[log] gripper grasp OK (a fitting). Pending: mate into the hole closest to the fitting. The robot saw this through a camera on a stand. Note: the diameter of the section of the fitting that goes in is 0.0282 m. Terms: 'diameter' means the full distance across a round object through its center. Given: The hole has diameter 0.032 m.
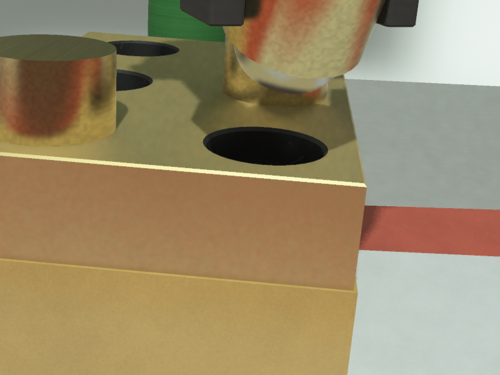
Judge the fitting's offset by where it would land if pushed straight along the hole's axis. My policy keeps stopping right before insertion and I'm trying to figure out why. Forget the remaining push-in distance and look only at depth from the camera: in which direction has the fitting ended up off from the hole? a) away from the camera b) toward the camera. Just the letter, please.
b

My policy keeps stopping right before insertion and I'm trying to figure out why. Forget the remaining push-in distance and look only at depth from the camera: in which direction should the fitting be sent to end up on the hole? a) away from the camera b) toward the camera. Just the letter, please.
a

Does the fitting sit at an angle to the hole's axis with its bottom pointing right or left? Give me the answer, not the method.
Left

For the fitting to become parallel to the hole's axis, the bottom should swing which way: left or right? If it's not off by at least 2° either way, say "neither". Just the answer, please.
Right

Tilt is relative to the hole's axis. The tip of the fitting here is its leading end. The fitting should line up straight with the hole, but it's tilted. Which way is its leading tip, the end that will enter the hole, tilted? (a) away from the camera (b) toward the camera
a

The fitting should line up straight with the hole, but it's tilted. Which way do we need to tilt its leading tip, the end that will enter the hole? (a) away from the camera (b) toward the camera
b
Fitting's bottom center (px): [283, 62]
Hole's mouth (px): [265, 144]
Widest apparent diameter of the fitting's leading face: 94 px
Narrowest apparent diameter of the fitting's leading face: 55 px
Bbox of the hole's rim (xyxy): [206, 127, 323, 164]
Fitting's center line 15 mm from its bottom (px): [298, 13]
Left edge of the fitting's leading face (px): [237, 52]
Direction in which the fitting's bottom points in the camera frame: [-0.22, 0.67, 0.71]

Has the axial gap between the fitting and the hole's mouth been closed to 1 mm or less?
No
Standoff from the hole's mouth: 2.40 cm
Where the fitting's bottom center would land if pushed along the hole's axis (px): [275, 152]
